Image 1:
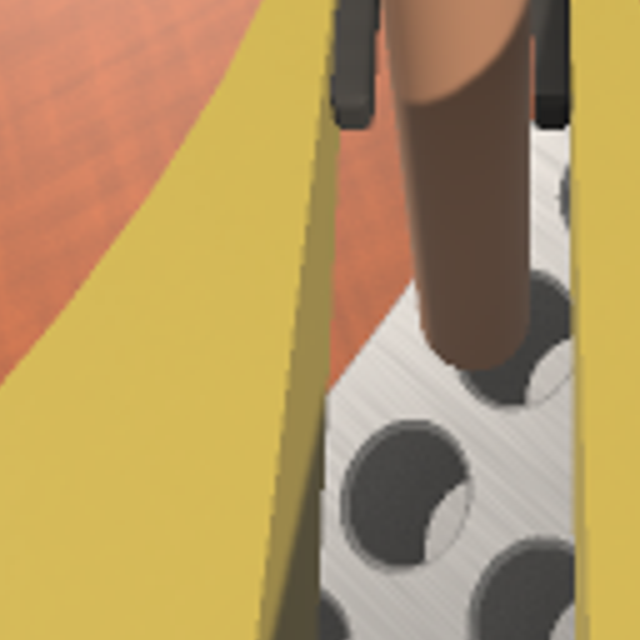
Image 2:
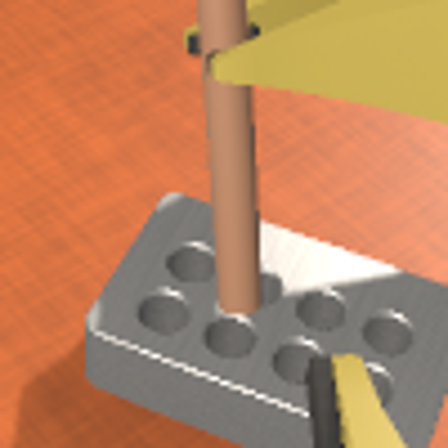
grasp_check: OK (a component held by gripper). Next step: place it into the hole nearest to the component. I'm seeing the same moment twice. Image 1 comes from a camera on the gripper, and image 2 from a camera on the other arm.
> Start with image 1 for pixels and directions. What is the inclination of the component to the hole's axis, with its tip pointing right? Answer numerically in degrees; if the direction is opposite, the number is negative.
-19
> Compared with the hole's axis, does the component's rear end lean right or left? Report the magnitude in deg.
Right, 19°
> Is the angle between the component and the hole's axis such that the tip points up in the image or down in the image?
Down
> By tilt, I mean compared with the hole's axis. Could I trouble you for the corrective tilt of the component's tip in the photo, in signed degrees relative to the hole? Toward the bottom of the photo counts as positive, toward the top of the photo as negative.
-2°
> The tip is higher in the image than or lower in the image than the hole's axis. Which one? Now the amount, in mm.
Lower, 1.2 mm
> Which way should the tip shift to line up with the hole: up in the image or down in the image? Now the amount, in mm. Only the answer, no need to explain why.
Up, 1.2 mm
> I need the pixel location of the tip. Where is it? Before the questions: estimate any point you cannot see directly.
[474, 314]
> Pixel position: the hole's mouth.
[517, 338]
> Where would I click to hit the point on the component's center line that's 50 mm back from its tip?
[458, 37]
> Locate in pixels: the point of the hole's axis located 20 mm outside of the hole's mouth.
[437, 266]
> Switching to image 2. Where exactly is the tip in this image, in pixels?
[240, 303]
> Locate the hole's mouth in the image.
[230, 335]
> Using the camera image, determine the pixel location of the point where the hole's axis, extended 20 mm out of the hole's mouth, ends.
[239, 277]
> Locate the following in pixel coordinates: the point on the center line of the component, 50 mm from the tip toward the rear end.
[227, 85]
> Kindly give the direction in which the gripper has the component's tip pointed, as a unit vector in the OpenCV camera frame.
[0.11, 0.89, 0.44]
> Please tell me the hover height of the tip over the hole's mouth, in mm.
11.0 mm
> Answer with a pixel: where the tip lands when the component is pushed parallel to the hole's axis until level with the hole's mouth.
[235, 334]
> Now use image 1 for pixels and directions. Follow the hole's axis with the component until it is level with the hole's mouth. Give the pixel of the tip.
[517, 351]
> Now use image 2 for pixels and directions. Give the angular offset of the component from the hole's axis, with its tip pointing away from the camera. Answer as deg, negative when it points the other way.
-17
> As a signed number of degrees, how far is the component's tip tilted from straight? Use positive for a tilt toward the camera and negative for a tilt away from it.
+17°
